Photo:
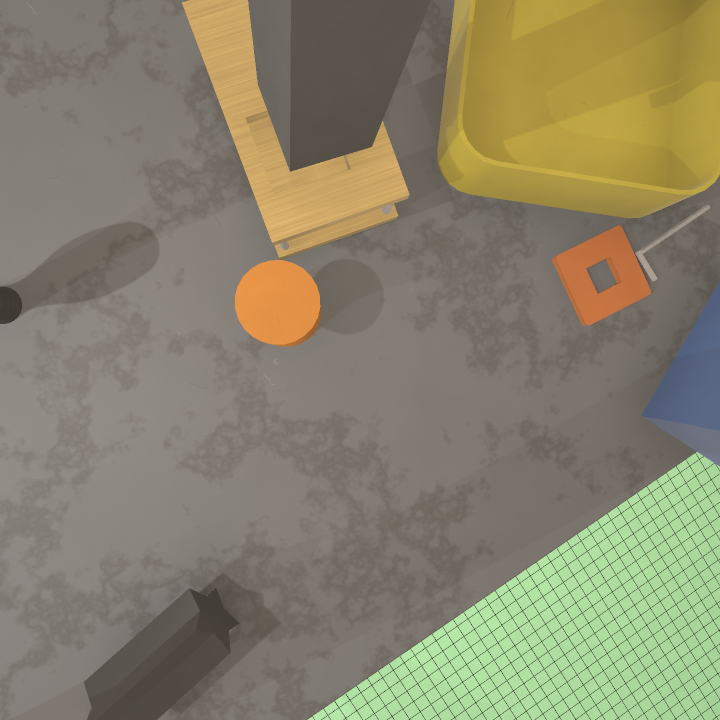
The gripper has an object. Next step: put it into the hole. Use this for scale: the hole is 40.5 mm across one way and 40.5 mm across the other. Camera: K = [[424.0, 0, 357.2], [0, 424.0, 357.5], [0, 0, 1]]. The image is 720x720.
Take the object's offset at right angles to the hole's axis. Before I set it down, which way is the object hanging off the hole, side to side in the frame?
Right

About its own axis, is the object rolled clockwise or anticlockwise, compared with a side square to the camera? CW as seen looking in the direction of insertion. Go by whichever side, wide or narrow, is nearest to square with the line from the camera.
Anticlockwise

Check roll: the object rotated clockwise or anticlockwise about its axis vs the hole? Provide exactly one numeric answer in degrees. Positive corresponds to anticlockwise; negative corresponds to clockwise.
0

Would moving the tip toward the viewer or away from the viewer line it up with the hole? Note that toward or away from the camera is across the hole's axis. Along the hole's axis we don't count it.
Toward

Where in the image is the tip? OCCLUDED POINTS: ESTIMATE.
[316, 116]

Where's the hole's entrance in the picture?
[298, 143]

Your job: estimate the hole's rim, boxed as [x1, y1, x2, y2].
[245, 92, 350, 195]

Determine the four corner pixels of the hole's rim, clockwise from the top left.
[245, 117], [322, 92], [350, 169], [274, 195]

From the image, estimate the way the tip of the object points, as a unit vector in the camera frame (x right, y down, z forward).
[-0.16, -0.01, 0.99]

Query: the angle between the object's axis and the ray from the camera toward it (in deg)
29 degrees

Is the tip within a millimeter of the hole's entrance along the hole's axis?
No

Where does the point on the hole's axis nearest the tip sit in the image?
[296, 122]

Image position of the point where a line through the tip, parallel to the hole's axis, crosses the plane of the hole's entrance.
[316, 138]
